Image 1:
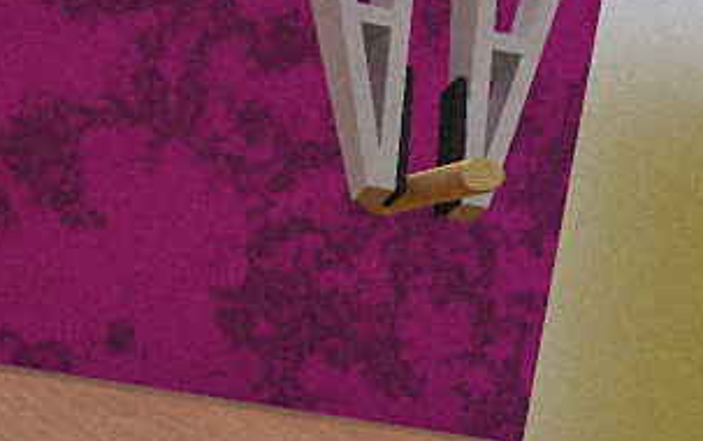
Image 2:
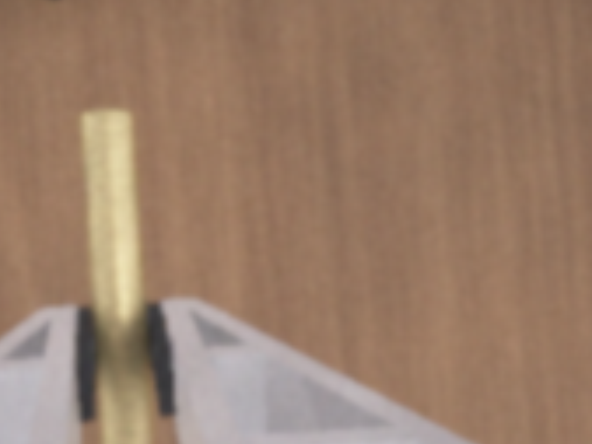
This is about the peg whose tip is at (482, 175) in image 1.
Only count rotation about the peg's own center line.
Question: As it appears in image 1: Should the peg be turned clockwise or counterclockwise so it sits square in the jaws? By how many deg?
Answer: Clockwise, 12 degrees

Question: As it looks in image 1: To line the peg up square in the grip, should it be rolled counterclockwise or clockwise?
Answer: Clockwise

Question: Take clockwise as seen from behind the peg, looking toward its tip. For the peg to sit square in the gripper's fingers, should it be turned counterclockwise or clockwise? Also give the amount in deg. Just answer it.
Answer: Counterclockwise, 12 degrees
